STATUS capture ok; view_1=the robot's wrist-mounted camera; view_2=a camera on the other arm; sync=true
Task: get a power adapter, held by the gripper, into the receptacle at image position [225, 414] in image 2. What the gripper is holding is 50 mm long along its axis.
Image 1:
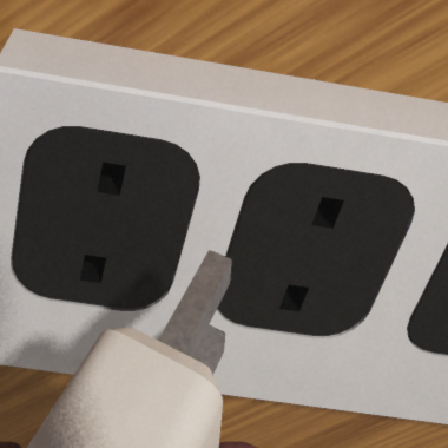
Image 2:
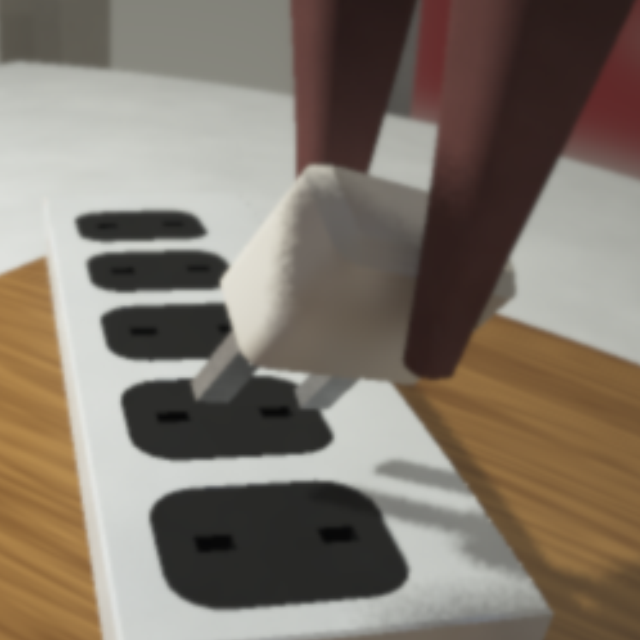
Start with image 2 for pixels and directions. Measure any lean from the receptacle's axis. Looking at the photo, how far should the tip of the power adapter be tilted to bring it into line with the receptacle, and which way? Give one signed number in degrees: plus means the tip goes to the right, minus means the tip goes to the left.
25.8°

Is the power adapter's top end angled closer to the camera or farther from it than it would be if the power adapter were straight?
It's angled closer to the camera.

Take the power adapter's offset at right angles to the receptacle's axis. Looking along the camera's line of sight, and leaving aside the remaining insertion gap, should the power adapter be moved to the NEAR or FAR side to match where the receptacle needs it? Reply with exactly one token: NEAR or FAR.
FAR

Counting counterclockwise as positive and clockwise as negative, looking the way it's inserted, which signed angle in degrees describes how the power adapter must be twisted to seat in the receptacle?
-10.1°

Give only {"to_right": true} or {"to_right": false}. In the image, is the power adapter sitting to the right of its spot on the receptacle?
{"to_right": true}
